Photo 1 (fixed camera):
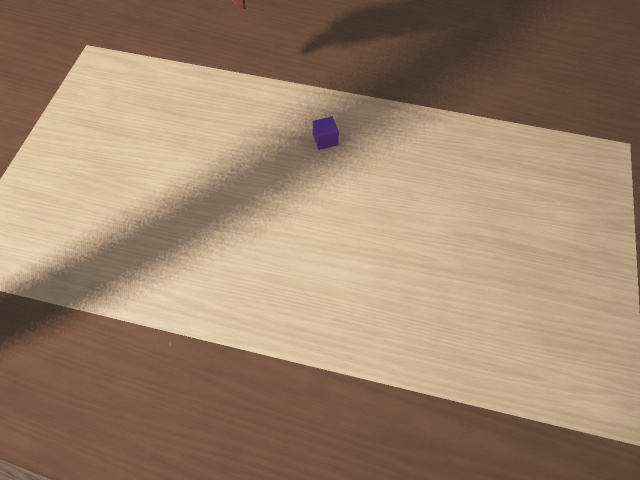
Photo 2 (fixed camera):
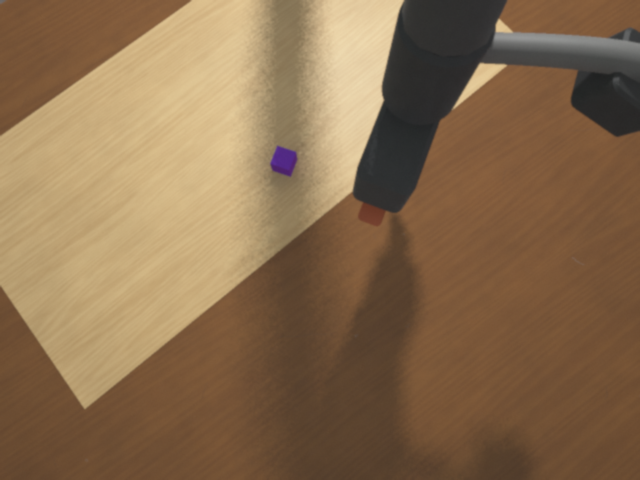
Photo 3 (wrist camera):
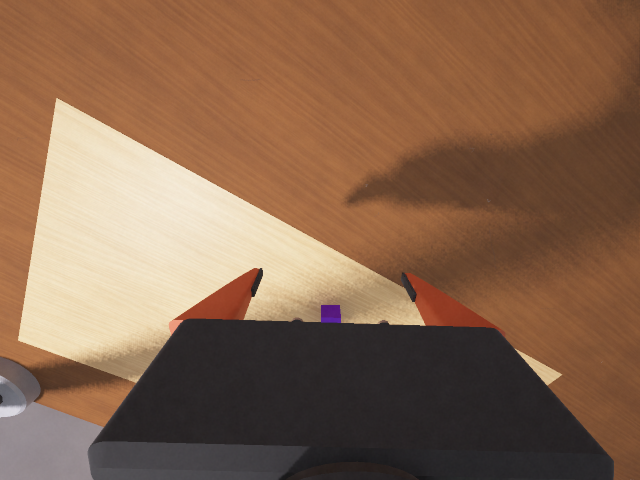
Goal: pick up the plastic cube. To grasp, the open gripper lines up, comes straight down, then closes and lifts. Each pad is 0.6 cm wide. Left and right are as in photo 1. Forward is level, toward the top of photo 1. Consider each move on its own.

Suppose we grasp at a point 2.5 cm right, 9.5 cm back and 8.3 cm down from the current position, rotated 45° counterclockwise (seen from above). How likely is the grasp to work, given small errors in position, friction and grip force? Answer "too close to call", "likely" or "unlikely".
unlikely

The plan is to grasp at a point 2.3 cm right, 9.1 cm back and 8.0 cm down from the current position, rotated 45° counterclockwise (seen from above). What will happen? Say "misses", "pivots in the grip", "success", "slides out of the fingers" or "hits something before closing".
slides out of the fingers

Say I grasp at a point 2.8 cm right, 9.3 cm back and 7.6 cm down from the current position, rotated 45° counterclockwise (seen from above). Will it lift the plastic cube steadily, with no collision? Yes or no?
No

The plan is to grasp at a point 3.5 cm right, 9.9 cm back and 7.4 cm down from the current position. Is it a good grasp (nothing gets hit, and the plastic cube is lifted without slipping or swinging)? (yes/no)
yes

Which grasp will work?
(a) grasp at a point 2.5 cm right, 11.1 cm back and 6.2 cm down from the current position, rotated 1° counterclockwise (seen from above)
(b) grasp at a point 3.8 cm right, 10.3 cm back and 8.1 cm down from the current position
(b)

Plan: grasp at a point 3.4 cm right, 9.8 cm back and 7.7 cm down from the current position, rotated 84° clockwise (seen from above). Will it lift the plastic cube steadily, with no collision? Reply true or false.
true

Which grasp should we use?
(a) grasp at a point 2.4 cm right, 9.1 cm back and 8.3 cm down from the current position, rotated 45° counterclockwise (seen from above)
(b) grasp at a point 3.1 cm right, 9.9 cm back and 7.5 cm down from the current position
(b)

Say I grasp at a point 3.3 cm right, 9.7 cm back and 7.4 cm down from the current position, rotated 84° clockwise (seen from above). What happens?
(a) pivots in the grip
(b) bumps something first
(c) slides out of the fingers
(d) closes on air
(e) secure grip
e

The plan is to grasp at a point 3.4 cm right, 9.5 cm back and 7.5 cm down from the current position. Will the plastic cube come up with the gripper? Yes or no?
Yes
